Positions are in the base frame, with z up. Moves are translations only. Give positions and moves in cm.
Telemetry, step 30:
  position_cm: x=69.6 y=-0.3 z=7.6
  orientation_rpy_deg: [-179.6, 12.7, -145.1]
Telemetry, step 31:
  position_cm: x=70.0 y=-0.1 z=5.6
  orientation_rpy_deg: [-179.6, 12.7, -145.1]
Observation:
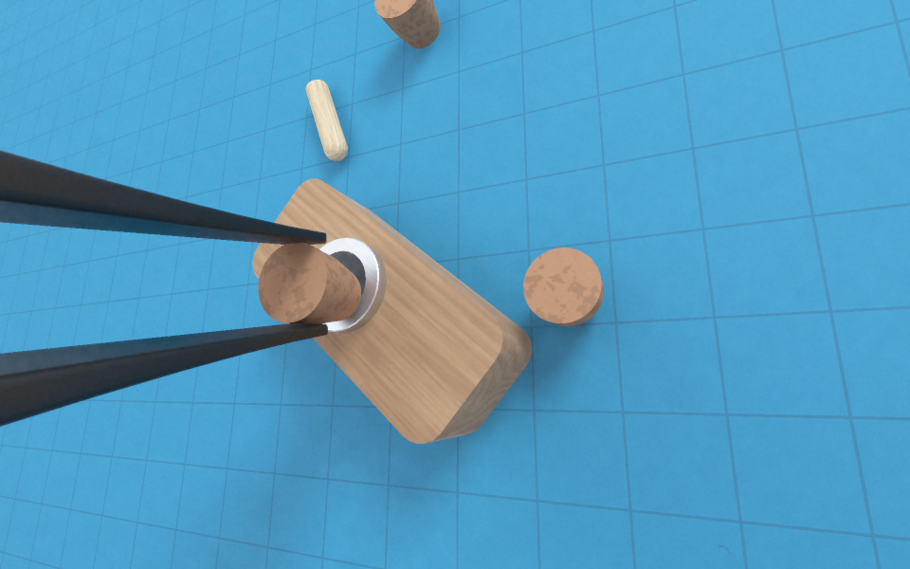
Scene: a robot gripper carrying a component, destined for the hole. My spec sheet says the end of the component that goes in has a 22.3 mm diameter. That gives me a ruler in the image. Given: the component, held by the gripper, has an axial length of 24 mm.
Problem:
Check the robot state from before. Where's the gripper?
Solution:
x=70.0 y=-0.1 z=5.6
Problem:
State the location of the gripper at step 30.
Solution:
x=69.6 y=-0.3 z=7.6
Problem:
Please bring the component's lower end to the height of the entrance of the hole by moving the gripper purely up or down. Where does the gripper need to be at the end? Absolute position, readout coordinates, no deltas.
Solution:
x=70.0 y=-0.1 z=5.4
